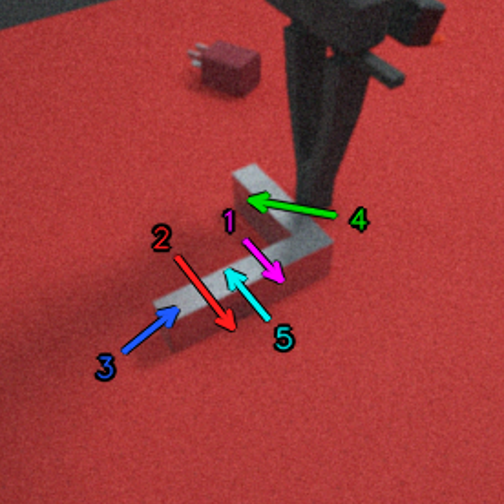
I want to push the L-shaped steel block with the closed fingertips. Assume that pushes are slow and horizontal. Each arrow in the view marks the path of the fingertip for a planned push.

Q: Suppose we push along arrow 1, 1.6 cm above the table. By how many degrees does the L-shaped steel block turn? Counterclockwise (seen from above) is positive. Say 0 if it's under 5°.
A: 0
